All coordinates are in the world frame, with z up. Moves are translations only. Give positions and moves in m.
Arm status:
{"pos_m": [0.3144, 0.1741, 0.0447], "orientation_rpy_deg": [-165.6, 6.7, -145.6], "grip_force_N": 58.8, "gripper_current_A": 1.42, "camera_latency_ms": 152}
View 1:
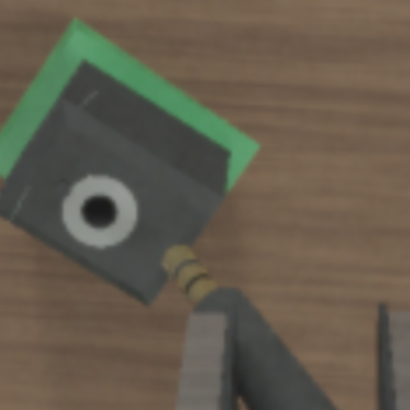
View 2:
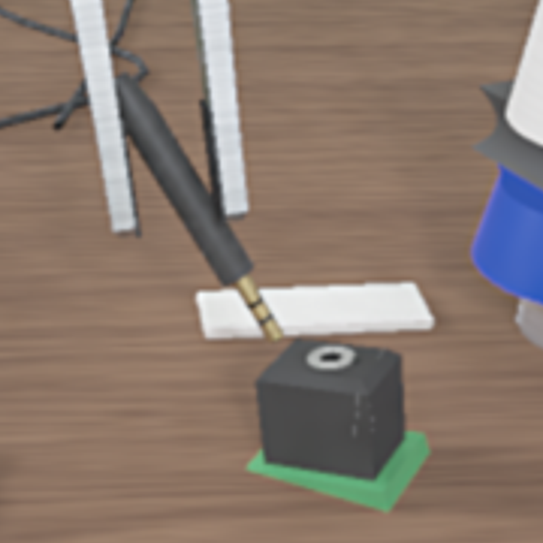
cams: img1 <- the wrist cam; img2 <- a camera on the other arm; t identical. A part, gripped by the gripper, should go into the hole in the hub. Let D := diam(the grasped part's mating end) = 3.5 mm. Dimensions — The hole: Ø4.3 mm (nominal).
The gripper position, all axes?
[0.3144, 0.1741, 0.0447]
